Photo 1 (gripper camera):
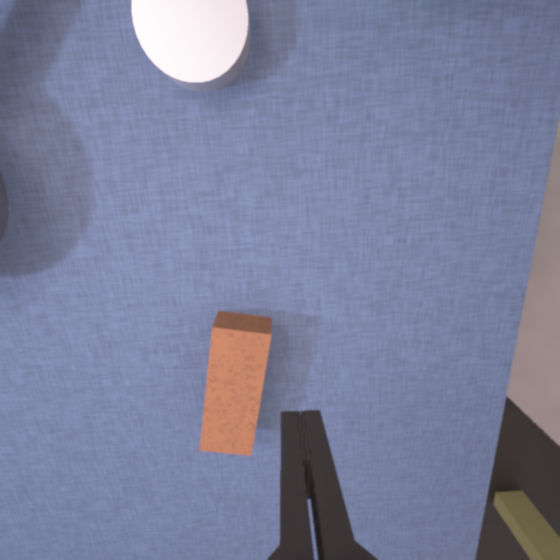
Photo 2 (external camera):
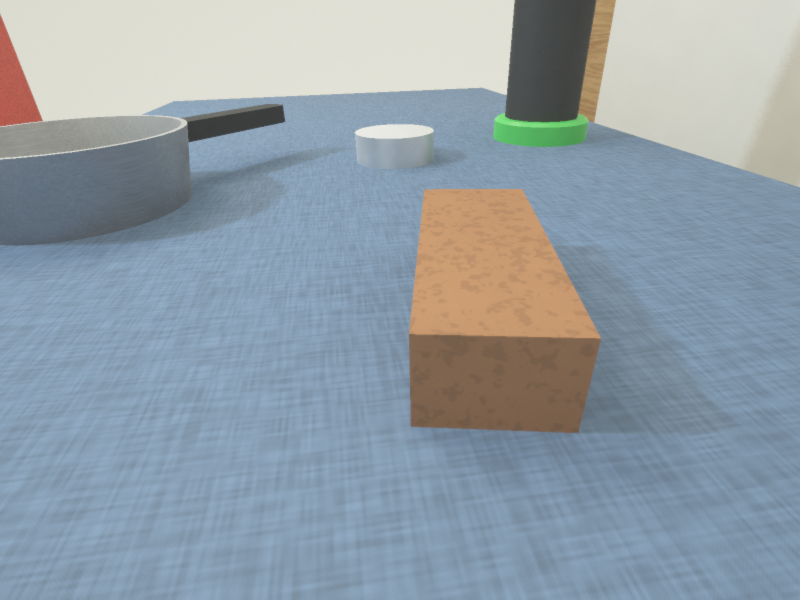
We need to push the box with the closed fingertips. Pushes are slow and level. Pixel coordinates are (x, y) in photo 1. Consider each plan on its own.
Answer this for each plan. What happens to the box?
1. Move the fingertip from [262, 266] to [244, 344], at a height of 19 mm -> It slides along with almost no turn.
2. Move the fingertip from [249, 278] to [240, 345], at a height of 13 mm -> It slides along with almost no turn.
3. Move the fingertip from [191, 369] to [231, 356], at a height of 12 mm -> It slides, and turns clockwise by about 25° (seen from above).
